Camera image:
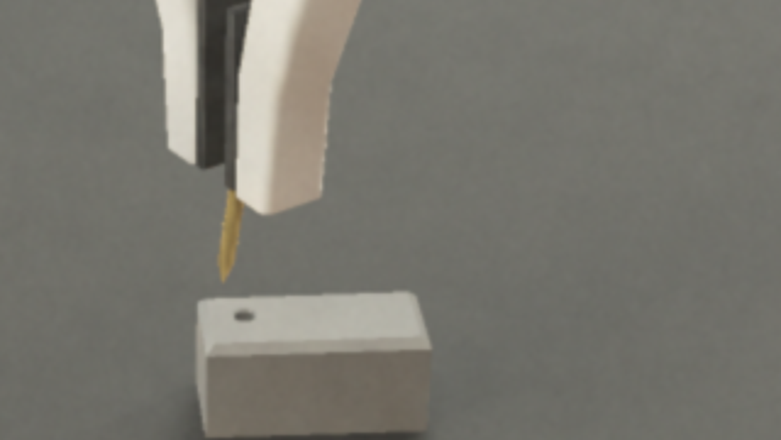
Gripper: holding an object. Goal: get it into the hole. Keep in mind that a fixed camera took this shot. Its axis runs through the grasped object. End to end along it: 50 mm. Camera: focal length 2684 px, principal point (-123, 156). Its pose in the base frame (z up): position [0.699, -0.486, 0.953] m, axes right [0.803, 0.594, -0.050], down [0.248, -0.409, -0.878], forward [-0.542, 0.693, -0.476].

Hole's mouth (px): (244, 314)
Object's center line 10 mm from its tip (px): (230, 234)
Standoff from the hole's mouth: 7.5 mm
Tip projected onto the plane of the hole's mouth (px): (222, 317)
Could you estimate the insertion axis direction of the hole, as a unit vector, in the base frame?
[0.00, 0.00, -1.00]
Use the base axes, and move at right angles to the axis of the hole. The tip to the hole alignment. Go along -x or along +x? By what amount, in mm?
2.8 mm +x
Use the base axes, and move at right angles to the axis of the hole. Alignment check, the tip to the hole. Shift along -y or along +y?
+y
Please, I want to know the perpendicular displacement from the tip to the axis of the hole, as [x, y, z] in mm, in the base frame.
[2.8, 2.8, 0.0]
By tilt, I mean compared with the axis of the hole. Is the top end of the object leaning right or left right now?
Right
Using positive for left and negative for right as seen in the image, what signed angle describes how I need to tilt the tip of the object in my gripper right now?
-7°
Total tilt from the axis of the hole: 8 degrees
